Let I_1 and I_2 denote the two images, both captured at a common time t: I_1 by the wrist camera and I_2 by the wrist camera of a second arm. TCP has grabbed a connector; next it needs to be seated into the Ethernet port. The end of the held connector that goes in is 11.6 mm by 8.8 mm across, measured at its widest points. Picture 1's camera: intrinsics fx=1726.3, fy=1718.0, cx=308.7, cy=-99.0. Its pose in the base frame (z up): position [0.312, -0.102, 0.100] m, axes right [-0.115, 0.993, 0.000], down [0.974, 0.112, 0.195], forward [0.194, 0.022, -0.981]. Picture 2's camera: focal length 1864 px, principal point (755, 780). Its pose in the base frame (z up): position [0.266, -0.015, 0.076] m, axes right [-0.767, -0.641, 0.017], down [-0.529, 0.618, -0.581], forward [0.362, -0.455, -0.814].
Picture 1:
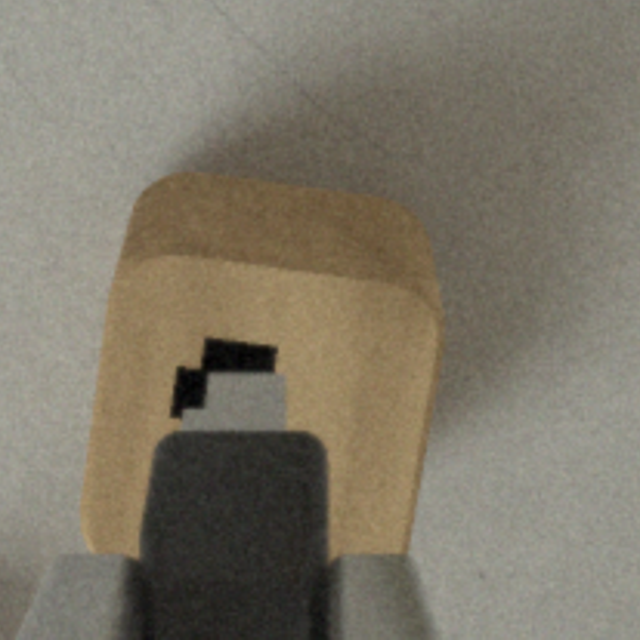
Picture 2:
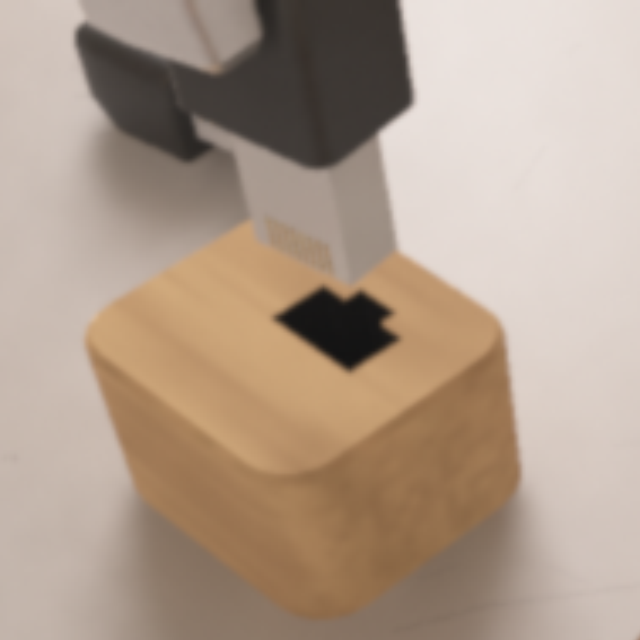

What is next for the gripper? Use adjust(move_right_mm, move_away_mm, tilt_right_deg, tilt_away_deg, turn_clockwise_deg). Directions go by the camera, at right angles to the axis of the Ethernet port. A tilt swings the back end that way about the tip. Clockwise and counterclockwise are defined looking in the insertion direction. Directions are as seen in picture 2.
adjust(-0.8, 3.8, 0, 0, 8)
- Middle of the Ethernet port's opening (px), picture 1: (232, 399)
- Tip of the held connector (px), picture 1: (248, 434)
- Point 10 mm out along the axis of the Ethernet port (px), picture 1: (227, 453)
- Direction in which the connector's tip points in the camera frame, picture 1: [0.00, -0.20, 0.98]
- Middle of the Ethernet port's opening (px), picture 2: (336, 328)
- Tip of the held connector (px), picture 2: (327, 246)
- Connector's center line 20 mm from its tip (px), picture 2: (287, 53)
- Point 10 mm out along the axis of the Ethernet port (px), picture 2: (318, 246)
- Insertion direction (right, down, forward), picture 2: [-0.02, 0.58, 0.81]
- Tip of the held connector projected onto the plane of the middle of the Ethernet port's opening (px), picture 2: (349, 352)
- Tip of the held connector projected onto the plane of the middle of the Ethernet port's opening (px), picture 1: (252, 366)
